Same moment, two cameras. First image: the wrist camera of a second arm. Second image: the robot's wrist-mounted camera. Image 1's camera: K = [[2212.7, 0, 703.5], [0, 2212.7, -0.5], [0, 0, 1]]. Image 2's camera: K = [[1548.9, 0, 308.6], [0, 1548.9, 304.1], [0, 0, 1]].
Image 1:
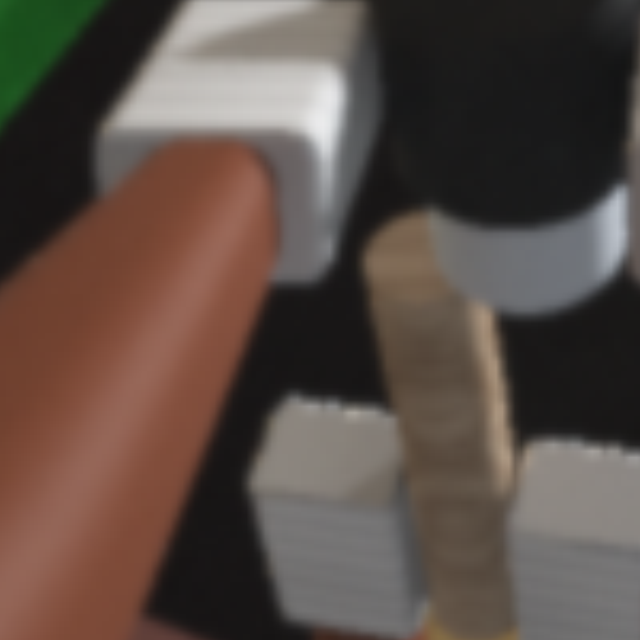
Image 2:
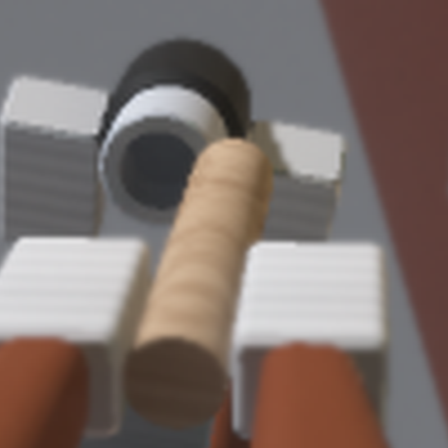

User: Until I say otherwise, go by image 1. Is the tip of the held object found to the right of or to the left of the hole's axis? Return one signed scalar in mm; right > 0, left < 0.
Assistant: -6.6
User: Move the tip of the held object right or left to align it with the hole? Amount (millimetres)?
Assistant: Right, 6.6 mm
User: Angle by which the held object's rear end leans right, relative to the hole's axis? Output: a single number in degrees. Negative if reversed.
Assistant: 1
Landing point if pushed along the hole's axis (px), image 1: x=415, y=204
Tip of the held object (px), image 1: x=423, y=257
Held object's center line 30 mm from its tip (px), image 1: x=469, y=532
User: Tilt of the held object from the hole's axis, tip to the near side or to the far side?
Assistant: Far side
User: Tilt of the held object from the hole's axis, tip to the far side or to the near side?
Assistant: Far side
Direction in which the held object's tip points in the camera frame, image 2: [0.06, -0.44, 0.89]
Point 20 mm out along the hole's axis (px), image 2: x=131, y=245
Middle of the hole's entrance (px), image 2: x=159, y=170
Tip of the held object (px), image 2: x=234, y=177
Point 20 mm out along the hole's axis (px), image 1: x=547, y=423
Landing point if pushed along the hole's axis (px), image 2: x=238, y=159
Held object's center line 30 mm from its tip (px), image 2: x=190, y=326
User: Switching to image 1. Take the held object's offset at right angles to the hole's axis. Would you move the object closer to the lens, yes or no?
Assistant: Yes
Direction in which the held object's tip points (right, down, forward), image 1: [-0.02, -0.74, -0.67]
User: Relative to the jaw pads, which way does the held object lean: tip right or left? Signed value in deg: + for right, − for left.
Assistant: -2
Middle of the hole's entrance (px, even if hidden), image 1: x=529, y=238
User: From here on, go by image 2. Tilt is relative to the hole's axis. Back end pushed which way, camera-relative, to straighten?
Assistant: Toward the camera.
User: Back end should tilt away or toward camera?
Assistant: toward
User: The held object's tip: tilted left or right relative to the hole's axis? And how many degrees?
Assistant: Right, 1°
